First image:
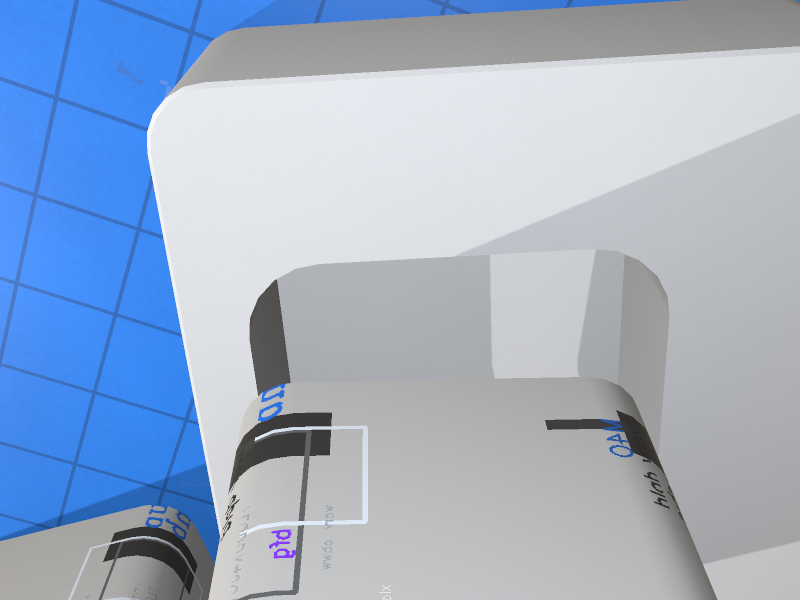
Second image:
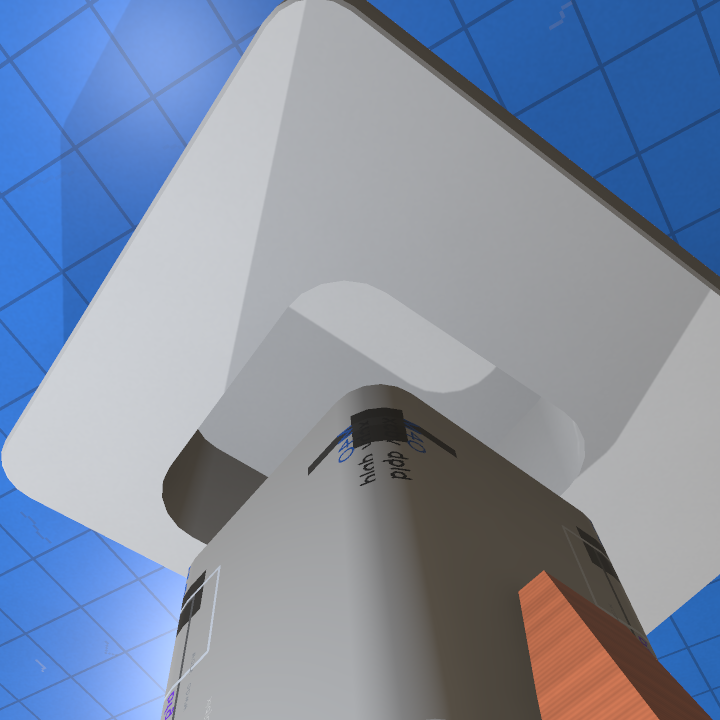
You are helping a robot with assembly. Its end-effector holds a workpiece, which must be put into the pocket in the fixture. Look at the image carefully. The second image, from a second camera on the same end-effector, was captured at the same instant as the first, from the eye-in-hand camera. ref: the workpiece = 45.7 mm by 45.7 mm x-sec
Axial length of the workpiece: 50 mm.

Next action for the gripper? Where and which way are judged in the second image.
Tilt the workpiece's back end 3° left, pivoting on its leading end. Roll it 3° counterclockwise, as seen from its back end. Move the workpiece 2.6 mm left and 6.9 mm toward the camera. Then slide it straight in.

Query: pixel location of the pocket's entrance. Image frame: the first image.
[462, 436]

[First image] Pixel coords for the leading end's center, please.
[438, 530]

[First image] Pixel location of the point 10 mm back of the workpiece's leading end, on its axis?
[443, 592]

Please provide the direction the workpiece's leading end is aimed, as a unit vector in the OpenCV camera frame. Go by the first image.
[-0.03, -0.50, 0.87]

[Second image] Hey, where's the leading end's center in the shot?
[391, 559]

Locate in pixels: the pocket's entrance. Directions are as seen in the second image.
[370, 477]

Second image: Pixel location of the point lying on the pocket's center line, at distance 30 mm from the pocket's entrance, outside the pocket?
[373, 625]

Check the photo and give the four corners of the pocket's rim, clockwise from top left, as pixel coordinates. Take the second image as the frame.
[327, 253], [612, 444], [403, 648], [138, 508]

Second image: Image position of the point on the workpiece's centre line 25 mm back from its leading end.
[411, 705]

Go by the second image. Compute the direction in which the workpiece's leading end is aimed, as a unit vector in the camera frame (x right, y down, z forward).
[-0.06, -0.46, 0.89]

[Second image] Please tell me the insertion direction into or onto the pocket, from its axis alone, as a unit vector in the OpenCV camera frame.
[0.00, -0.46, 0.89]

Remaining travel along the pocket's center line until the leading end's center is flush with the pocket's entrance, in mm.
10.7 mm

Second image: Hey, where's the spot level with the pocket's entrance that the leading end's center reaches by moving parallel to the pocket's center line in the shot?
[389, 512]

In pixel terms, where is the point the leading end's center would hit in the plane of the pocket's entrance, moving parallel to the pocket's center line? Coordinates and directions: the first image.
[435, 476]
